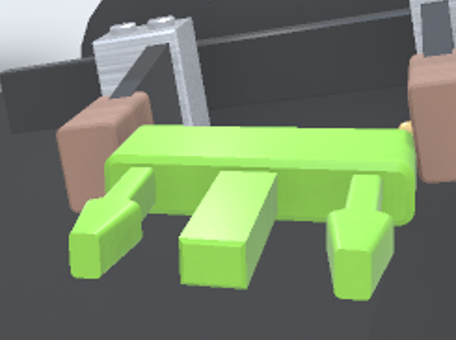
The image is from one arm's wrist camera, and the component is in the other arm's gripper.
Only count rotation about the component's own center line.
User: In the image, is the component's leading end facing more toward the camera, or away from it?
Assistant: toward
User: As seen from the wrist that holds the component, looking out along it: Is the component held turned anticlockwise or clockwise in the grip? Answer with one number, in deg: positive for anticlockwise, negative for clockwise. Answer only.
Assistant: 8
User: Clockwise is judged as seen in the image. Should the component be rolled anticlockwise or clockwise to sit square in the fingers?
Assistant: anticlockwise
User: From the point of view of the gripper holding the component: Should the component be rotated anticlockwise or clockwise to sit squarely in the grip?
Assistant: clockwise
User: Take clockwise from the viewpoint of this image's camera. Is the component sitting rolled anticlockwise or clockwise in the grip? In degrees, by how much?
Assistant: 8° clockwise
